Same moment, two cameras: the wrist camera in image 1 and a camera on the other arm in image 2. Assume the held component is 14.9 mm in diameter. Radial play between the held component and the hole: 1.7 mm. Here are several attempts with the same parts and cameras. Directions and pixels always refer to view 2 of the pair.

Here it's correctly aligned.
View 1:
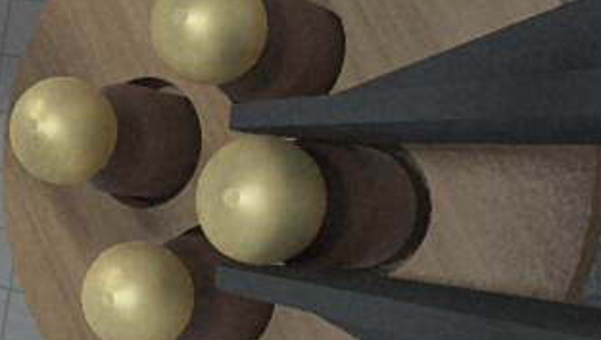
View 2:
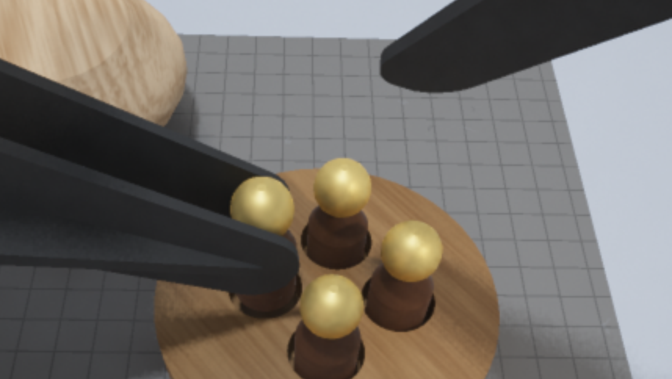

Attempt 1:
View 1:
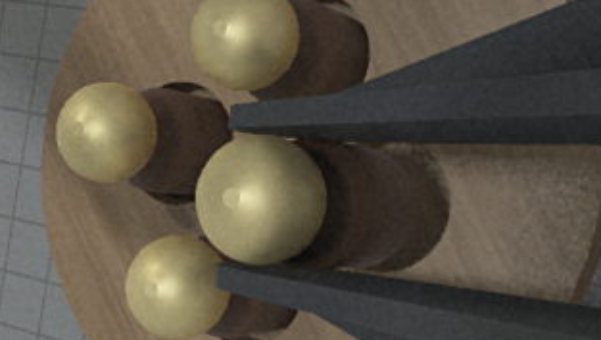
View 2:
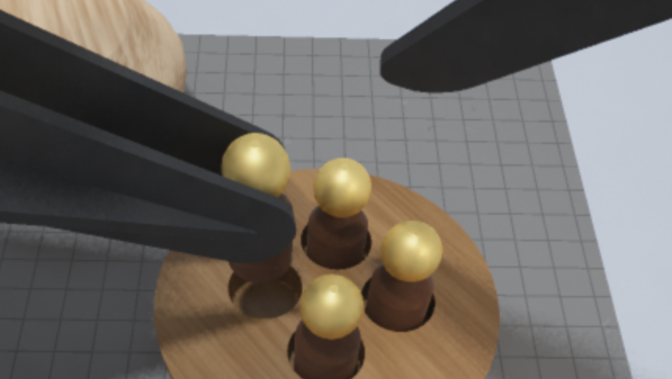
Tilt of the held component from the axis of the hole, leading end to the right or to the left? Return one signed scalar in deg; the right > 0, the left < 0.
0

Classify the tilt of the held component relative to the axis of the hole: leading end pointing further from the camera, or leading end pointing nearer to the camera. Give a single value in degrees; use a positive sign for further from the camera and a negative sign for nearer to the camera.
0
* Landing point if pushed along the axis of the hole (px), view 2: (261, 285)
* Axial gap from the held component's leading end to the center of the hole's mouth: 11.2 mm

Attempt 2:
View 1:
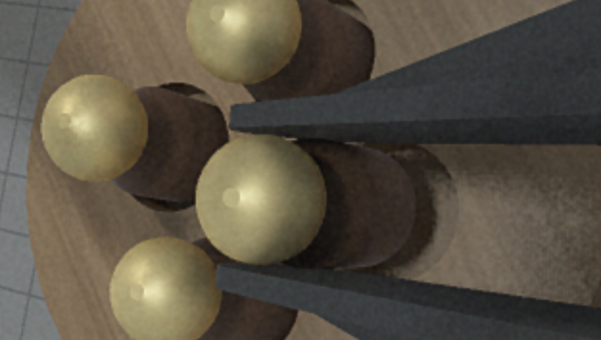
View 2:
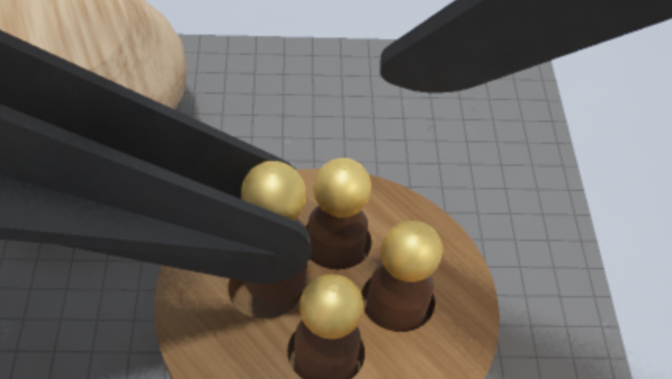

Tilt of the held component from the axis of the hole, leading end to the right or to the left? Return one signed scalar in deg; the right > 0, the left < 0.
0

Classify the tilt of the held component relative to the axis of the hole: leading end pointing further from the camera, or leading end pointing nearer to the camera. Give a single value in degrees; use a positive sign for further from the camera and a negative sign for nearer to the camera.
-3
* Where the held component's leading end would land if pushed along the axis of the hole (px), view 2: (275, 286)
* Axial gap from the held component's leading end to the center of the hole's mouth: 3.0 mm

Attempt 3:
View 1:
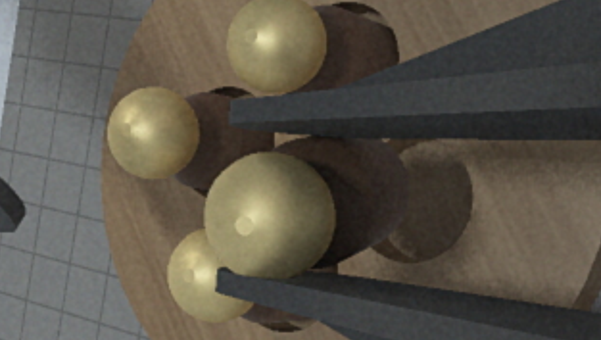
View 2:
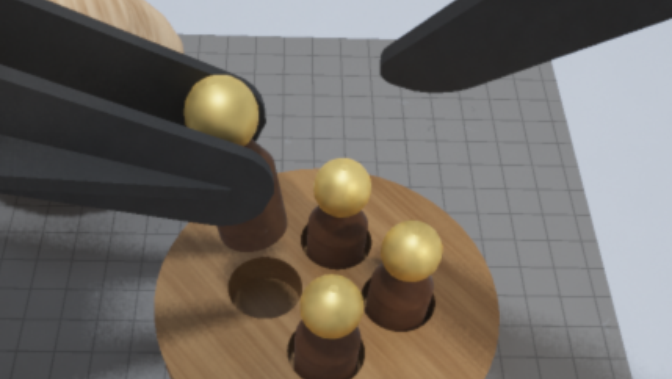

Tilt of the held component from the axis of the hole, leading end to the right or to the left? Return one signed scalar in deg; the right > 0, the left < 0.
10

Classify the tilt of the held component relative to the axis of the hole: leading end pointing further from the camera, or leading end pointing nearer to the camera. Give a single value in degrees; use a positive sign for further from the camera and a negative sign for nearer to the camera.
-8
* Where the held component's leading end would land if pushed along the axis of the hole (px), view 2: (257, 289)
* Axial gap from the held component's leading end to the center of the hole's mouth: 23.1 mm

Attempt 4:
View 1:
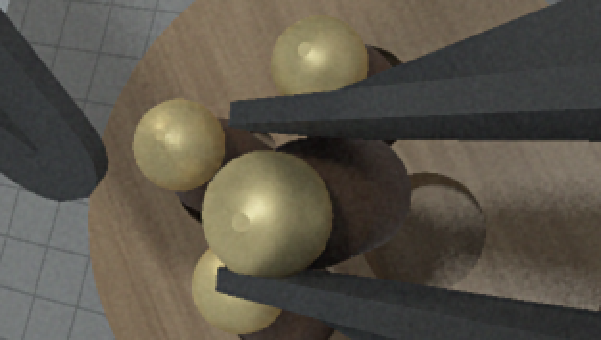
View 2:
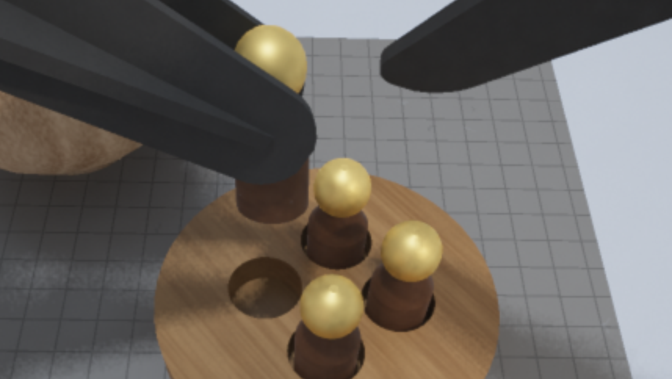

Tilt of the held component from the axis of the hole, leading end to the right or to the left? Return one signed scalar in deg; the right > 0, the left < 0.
0

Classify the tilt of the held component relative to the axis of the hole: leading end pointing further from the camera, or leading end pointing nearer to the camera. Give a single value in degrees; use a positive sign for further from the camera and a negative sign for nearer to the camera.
-17
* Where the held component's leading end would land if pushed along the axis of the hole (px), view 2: (273, 286)
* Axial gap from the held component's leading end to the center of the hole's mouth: 29.5 mm

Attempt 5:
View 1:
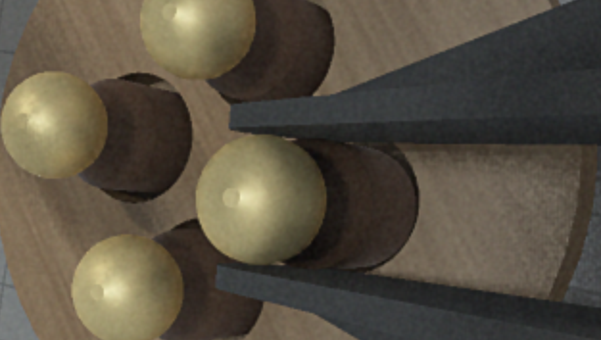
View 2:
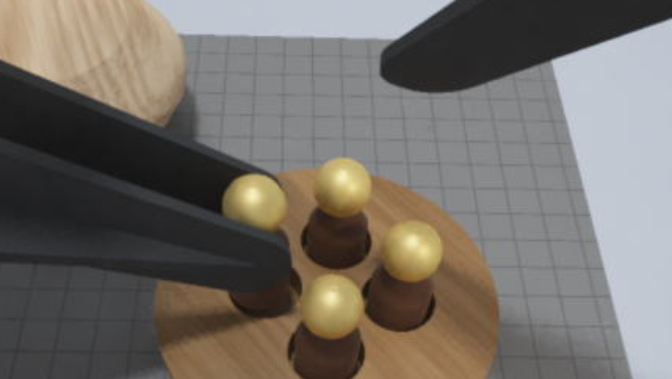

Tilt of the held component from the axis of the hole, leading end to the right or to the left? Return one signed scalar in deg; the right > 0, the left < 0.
0

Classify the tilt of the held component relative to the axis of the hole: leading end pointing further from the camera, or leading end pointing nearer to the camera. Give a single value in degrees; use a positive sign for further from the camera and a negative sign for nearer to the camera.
0
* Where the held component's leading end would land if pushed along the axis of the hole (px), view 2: (258, 285)
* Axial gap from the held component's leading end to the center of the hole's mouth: 0.3 mm
